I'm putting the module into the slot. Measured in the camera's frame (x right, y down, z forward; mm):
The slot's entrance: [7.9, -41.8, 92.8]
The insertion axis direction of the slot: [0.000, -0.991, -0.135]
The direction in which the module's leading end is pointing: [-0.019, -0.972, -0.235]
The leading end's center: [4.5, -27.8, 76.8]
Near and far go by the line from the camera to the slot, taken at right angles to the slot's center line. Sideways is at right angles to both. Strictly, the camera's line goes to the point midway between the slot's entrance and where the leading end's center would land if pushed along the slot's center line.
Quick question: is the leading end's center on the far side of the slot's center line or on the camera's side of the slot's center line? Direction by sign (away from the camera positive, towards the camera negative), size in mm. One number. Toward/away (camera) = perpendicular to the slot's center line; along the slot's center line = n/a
-17.9
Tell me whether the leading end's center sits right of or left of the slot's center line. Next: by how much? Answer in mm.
2.2 mm left
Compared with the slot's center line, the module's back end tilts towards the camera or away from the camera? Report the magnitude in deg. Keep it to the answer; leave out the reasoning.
6° away
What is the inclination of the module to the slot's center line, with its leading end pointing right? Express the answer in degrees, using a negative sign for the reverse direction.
-1
